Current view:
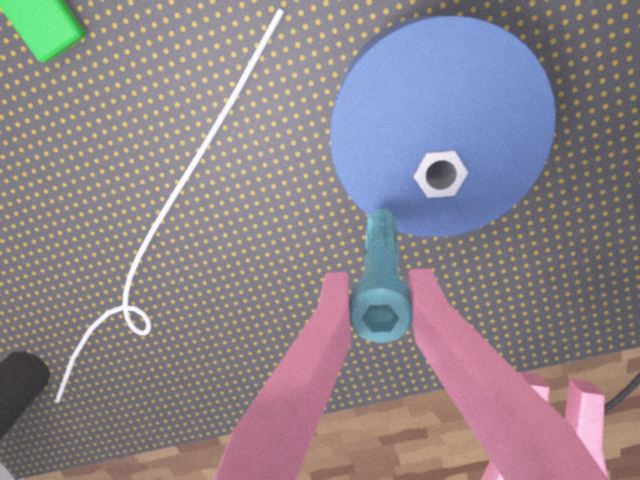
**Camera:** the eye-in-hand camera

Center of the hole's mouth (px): (441, 175)
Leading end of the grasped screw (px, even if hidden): (381, 221)
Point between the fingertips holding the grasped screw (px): (378, 291)
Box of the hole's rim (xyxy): [425, 159, 456, 189]
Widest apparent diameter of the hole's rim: 32 px
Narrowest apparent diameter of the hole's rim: 29 px
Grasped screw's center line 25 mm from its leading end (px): (381, 241)
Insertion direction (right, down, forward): [0.07, -0.42, 0.91]
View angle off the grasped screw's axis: 23°
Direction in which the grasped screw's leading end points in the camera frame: [0.12, -0.43, 0.90]
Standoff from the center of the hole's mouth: 12.1 mm
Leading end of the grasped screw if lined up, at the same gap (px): (444, 181)
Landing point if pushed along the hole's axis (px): (381, 213)

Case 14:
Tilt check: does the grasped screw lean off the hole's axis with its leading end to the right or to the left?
Right

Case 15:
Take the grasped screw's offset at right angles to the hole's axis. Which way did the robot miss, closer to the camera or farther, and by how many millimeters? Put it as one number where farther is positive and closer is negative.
+12.2 mm

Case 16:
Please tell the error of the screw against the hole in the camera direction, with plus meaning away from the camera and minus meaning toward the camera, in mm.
+12.2 mm
